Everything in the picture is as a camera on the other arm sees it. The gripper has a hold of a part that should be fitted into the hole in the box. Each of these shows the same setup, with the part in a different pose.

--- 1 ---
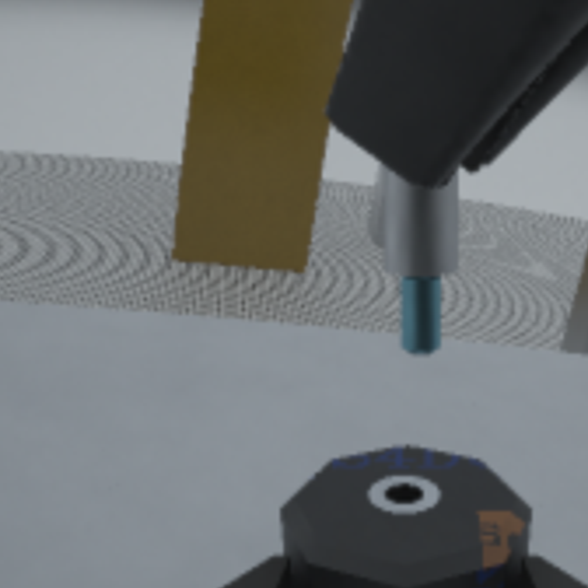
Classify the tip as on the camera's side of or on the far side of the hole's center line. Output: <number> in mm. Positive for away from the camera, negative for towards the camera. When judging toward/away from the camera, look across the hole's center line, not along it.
-0.6
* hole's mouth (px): [404, 494]
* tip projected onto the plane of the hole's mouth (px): [419, 496]
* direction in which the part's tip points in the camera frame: [0.01, 0.94, 0.35]

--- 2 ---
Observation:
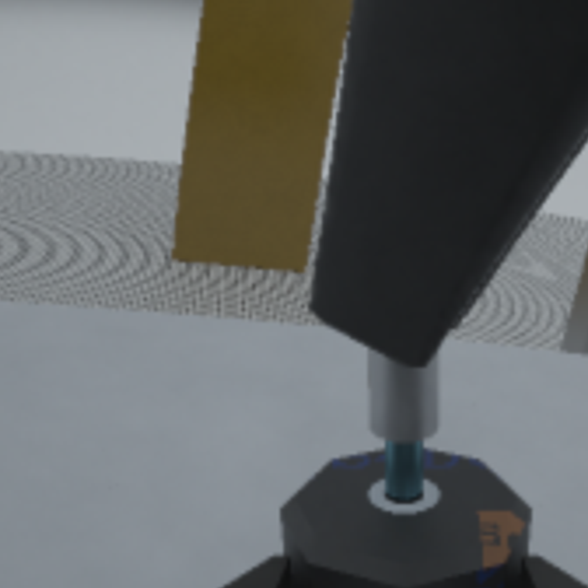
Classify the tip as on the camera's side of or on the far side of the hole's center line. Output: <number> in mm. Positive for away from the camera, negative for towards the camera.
0.0
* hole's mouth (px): [404, 494]
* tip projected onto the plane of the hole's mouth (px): [404, 494]
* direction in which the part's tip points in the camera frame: [0.00, 0.88, 0.47]

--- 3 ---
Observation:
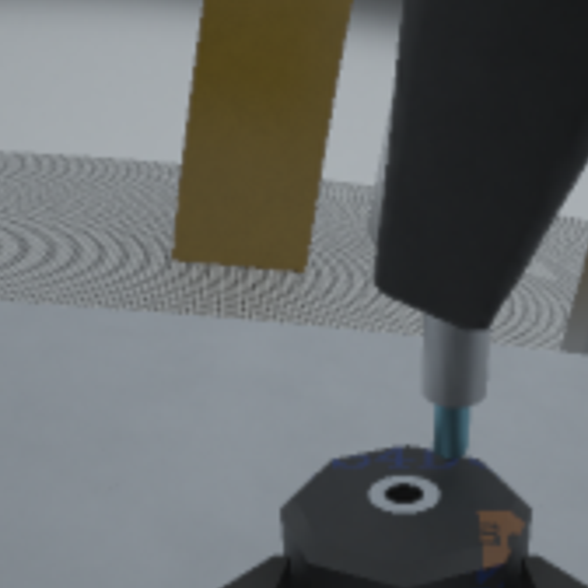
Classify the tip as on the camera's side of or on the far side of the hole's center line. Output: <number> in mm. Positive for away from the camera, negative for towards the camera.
9.7
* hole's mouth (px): [404, 494]
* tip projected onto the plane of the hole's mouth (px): [449, 462]
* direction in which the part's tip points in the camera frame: [-0.02, 0.85, 0.53]

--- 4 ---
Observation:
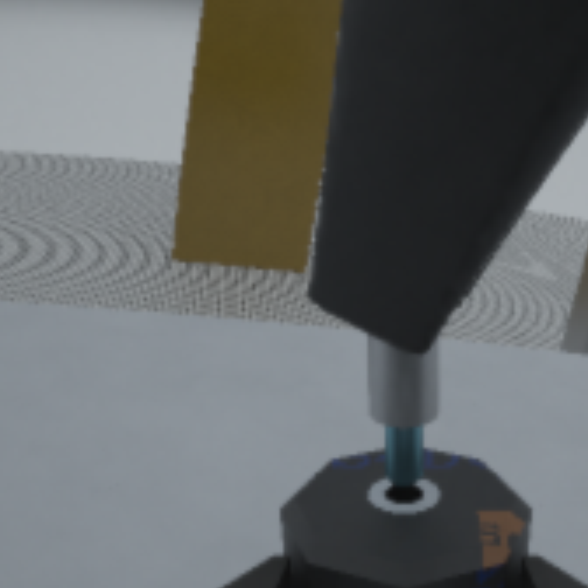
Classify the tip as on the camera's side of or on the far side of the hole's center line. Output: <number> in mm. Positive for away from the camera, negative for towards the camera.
0.0
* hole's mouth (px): [404, 494]
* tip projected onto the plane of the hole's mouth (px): [403, 493]
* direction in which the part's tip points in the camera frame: [0.00, 0.89, 0.47]

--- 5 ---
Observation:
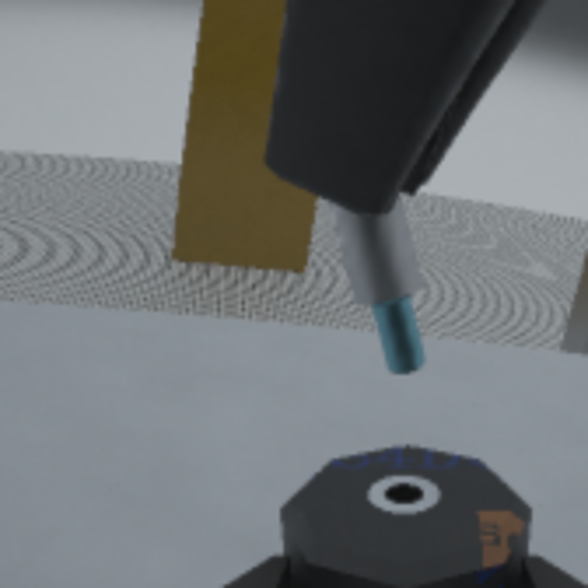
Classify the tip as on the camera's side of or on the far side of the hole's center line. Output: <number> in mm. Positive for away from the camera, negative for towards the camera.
2.0
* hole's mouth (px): [404, 494]
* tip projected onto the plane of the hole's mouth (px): [408, 487]
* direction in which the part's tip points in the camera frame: [0.24, 0.92, 0.32]

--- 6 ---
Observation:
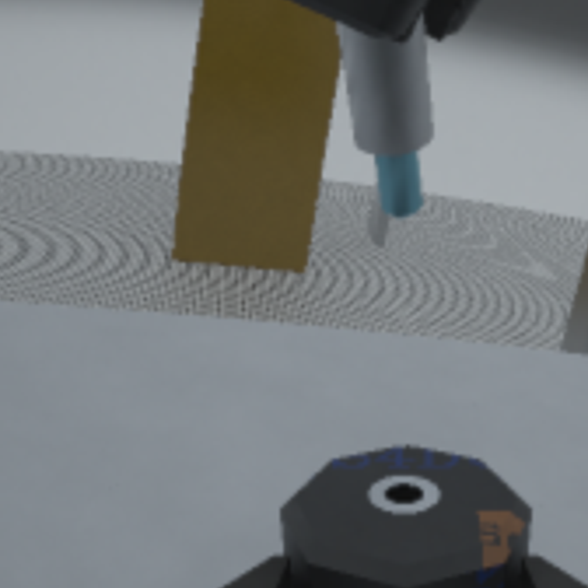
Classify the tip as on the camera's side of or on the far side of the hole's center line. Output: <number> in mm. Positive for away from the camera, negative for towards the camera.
2.4
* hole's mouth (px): [404, 494]
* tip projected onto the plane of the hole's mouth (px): [403, 485]
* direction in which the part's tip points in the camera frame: [0.09, 0.65, 0.75]

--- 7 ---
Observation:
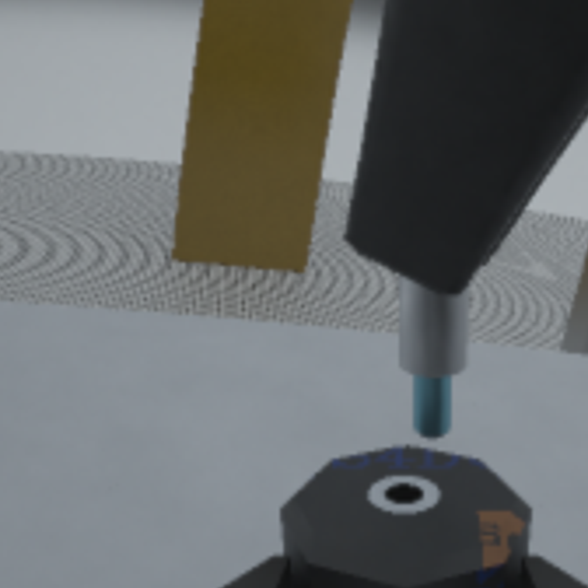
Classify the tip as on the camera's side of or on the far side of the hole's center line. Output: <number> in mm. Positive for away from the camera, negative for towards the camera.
4.6
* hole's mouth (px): [404, 494]
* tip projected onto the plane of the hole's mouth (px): [431, 478]
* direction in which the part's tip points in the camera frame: [0.00, 0.88, 0.47]

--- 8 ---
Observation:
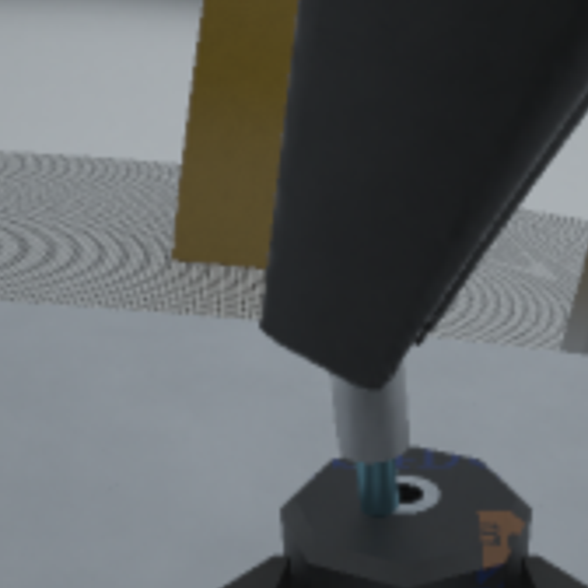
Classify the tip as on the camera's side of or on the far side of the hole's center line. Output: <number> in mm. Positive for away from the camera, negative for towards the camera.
-4.8
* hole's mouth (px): [404, 494]
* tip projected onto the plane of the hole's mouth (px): [380, 511]
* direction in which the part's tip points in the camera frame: [0.06, 0.86, 0.51]
